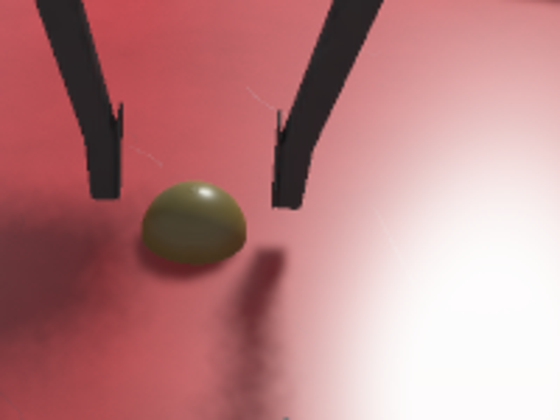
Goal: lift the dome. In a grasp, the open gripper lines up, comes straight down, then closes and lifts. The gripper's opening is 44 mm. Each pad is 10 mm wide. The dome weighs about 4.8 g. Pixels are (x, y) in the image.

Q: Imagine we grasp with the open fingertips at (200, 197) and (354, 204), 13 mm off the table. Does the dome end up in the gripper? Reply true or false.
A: false
